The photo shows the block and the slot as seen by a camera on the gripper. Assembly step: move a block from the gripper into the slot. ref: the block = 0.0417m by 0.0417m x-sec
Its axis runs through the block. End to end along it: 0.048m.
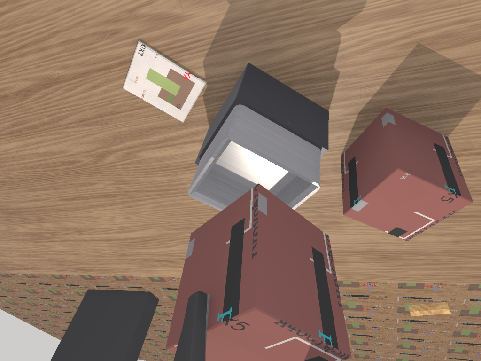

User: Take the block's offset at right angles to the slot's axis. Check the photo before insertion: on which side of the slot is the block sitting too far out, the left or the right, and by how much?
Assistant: The right, 8 mm

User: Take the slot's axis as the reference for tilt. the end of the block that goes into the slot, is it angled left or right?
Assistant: left

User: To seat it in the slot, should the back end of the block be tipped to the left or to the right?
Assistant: left

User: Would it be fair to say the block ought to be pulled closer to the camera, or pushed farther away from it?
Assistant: pushed

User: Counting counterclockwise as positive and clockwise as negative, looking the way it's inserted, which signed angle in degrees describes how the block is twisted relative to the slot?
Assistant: -13.9°

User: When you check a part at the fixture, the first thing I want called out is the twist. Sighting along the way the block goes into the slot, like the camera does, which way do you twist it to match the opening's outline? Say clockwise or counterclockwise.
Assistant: counterclockwise

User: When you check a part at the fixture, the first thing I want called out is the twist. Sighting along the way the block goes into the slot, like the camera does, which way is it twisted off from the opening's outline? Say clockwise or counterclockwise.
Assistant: clockwise

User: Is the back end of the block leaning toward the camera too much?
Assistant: Yes

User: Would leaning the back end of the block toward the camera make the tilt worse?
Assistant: Yes

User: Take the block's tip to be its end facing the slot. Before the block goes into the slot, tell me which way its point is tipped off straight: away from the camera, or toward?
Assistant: Away
